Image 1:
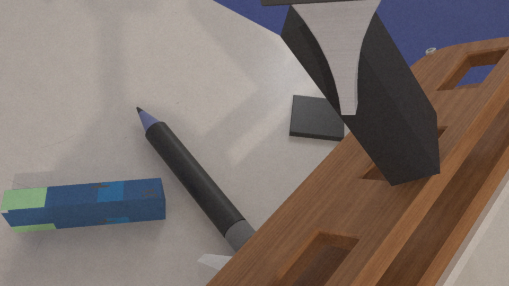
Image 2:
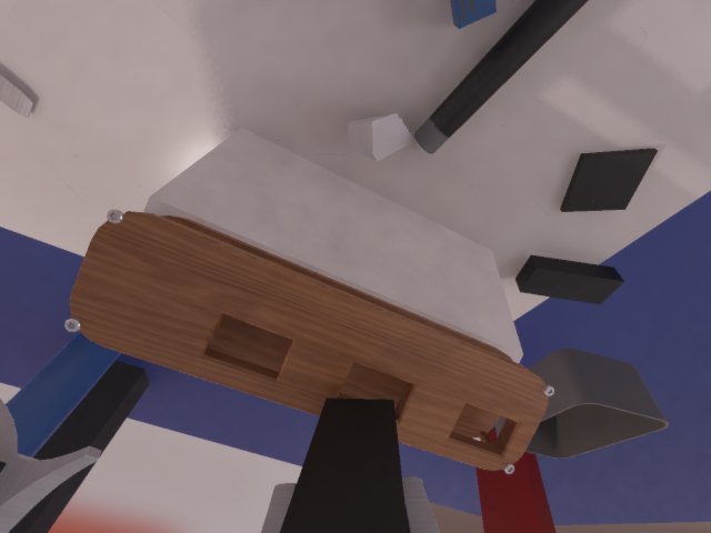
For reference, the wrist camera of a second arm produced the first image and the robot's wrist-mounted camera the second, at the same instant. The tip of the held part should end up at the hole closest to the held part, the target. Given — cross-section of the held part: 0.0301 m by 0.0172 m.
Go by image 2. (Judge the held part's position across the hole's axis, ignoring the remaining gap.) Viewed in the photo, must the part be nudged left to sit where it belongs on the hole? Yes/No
No

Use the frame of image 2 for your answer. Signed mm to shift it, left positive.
-11 mm

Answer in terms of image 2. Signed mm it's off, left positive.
11 mm

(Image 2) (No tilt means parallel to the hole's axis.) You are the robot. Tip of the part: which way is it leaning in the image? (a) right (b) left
a

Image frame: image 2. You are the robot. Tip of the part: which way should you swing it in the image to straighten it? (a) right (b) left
b

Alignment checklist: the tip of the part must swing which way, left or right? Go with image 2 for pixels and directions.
left

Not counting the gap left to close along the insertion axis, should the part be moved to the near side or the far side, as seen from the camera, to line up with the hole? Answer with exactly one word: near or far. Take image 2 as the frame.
near

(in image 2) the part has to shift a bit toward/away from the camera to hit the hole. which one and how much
toward, 5 mm

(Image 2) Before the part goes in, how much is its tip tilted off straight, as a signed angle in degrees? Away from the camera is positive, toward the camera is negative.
+7.5°

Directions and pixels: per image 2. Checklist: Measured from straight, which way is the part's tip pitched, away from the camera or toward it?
The tip is pitched 7.5° away from the camera.

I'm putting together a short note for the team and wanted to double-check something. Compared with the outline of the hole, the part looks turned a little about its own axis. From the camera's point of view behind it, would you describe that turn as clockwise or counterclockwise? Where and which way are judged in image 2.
Counterclockwise

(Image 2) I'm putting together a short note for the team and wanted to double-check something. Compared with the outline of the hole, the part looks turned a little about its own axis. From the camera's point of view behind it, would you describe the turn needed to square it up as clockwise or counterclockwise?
Clockwise

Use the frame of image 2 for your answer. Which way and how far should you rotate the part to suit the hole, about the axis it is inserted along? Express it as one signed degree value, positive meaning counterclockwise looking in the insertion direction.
-25.0°
